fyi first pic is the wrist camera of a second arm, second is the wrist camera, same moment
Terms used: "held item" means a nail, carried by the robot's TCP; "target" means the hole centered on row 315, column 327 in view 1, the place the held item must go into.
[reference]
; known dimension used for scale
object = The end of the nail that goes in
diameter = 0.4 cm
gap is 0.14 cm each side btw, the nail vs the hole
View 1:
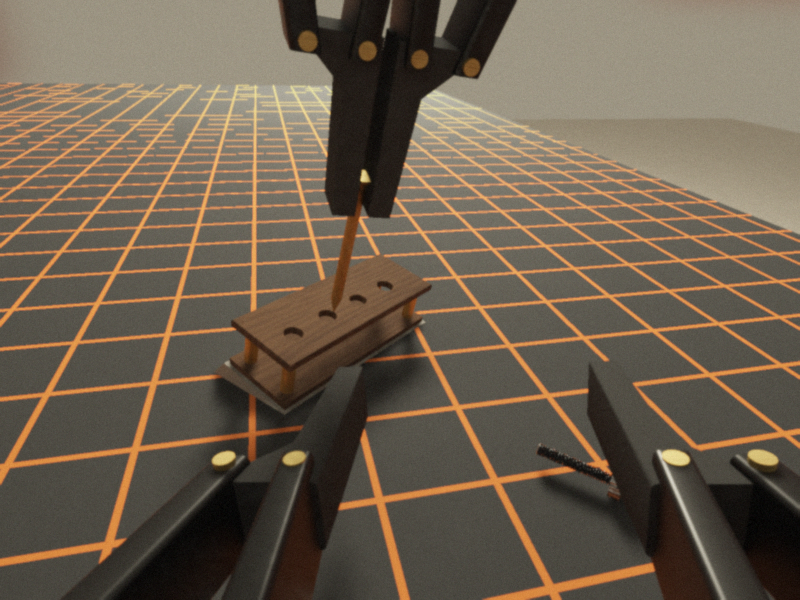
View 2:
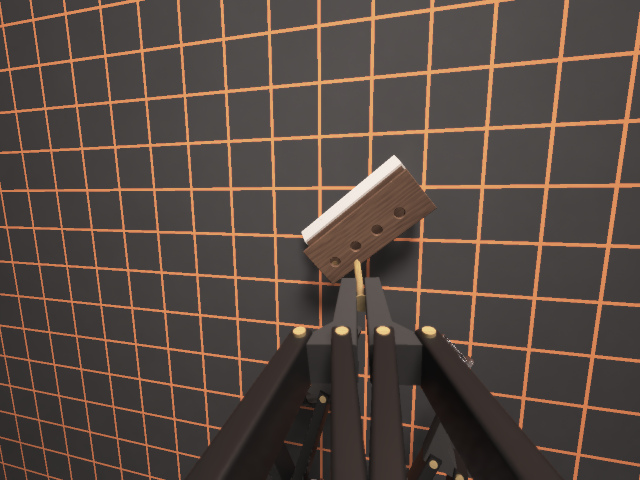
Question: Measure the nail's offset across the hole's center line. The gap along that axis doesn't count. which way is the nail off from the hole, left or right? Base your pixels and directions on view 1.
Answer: right
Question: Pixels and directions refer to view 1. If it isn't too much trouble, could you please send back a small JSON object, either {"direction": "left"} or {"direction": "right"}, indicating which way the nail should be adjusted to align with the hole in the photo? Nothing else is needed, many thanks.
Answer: {"direction": "left"}
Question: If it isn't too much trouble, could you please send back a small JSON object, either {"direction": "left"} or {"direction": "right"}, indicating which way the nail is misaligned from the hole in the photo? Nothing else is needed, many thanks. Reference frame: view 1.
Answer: {"direction": "right"}
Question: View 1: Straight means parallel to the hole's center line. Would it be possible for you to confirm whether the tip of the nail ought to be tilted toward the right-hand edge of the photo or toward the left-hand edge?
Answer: It ought to be tilted toward the right-hand edge.
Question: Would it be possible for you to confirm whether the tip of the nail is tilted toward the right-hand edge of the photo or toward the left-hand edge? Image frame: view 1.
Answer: It is tilted toward the left-hand edge.
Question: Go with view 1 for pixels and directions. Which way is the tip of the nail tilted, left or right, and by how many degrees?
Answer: Left, 2 degrees
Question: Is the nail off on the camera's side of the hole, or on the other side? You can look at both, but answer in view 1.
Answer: the camera's side
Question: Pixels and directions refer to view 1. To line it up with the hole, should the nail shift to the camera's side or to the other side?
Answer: the other side
